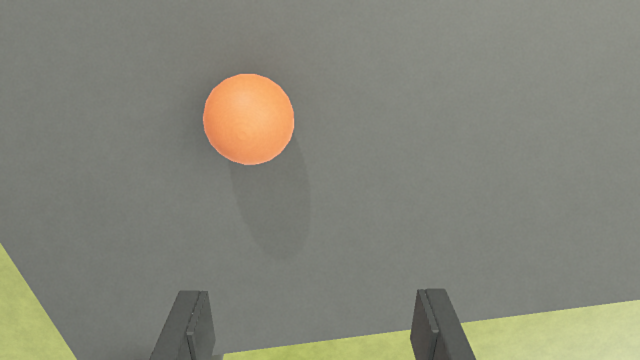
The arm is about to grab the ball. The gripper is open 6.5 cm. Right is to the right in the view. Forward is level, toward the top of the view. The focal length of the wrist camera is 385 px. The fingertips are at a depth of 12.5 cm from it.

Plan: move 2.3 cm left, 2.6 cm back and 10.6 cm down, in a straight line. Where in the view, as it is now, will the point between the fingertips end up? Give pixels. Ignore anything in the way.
(274, 212)

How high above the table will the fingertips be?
1.7 cm

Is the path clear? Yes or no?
Yes
